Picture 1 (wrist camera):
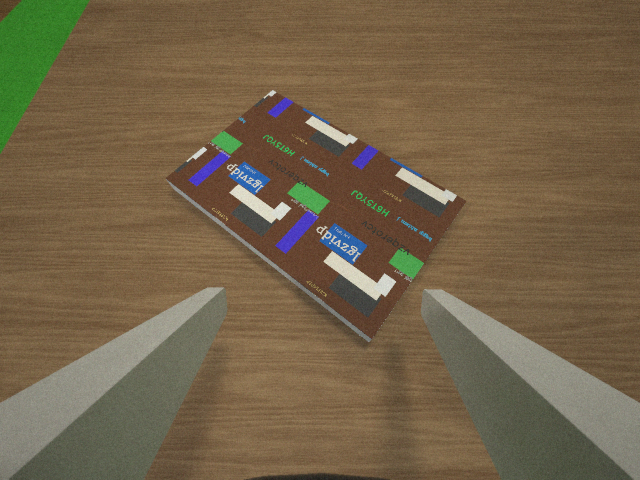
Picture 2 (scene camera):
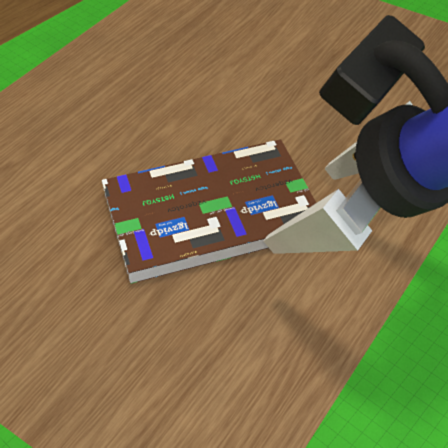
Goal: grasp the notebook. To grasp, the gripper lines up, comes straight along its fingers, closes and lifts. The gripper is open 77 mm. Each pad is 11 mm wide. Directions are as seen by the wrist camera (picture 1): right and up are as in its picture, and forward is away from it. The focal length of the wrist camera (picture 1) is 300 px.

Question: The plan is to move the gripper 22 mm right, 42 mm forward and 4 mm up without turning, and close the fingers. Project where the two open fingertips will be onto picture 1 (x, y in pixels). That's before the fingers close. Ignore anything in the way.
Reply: (291, 277) and (436, 278)

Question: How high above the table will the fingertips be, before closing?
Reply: 7 mm

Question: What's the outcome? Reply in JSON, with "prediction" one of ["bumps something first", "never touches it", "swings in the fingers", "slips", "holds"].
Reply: {"prediction": "bumps something first"}

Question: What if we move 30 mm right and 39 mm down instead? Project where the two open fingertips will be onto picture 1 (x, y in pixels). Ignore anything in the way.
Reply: (302, 397) and (498, 400)

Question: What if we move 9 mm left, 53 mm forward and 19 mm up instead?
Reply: (239, 248) and (374, 249)

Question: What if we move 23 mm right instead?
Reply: (283, 299) and (479, 301)

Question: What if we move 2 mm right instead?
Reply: (232, 299) and (427, 301)
